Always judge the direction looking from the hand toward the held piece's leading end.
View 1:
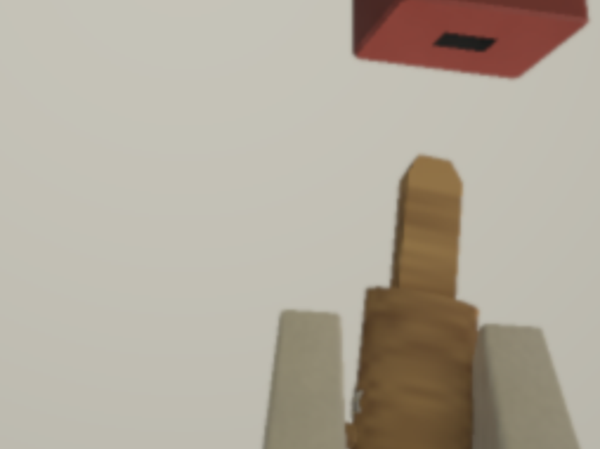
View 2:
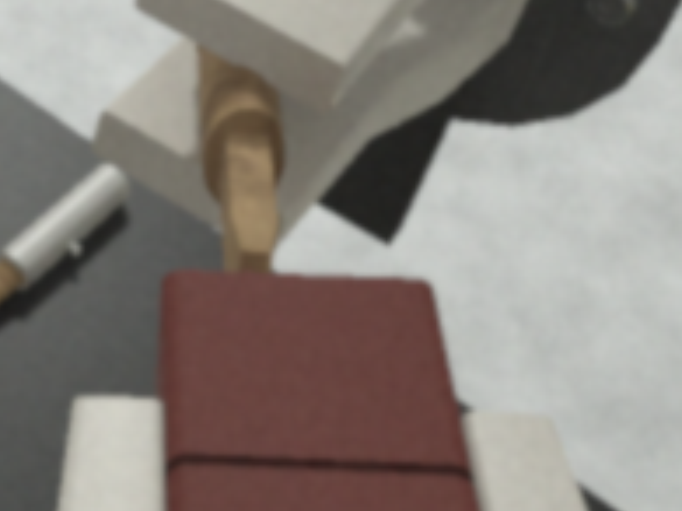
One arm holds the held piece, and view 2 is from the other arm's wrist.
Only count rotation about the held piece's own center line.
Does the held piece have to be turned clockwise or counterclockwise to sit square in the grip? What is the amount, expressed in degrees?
Counterclockwise, 9°
